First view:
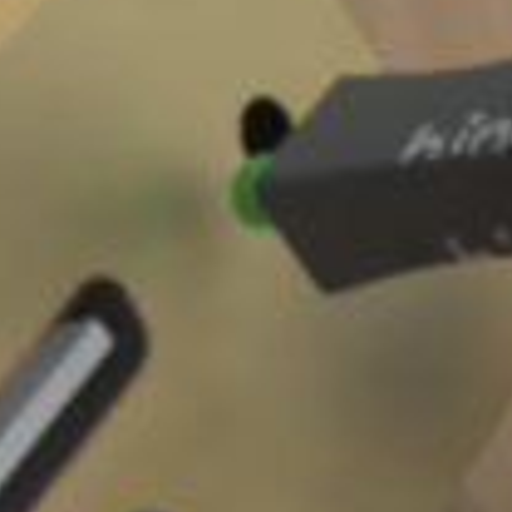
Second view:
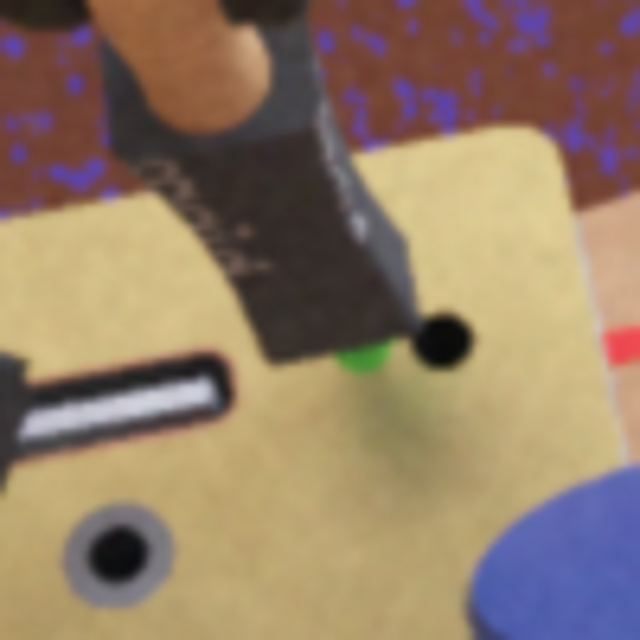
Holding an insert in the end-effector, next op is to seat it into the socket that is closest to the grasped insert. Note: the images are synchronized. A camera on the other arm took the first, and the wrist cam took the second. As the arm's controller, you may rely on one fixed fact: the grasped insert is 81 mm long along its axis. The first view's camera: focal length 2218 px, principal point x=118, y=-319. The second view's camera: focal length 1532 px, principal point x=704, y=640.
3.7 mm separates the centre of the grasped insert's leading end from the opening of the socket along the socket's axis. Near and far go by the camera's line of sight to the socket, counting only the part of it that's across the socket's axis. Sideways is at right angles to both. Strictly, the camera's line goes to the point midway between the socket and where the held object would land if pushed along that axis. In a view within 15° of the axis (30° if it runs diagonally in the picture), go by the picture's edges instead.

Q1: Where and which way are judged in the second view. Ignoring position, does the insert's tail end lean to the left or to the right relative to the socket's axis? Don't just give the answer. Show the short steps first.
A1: Tip at x=363, y=347
50 mm back along its center line: x=174, y=18
If it were straight, that would be at x=201, y=23
The difference has a component of 23.1 px to the left
At about 14.92 px/mm, that's 23.1 / 14.92 = 1.5 mm
Its tail end leans asin(1.5 / 50) = 2° that way, so its tip points to the right
So: left
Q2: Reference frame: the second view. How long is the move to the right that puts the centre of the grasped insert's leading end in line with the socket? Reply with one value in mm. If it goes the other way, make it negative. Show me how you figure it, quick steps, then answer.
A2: Tip at x=363, y=347, socket at x=442, y=341
Gap along the axis ≈ 3.7 mm
Pushed straight in, it lands at x=371, y=363
Its miss has a component of 74.4 px to the left
Scale that way ≈ 9.87 px/mm
Offset = 74.4 / 9.87 = 7.5 mm
So: 7.5
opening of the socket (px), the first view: x=267, y=134
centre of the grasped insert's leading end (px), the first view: x=256, y=195
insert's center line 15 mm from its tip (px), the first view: x=377, y=176
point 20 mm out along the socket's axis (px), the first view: x=432, y=102
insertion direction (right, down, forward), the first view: [-0.61, 0.28, 0.74]
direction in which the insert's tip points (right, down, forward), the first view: [-0.59, 0.27, 0.76]
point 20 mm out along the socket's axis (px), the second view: x=404, y=242
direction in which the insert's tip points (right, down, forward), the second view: [0.04, 0.26, 0.96]
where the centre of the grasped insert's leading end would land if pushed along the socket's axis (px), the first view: x=227, y=200
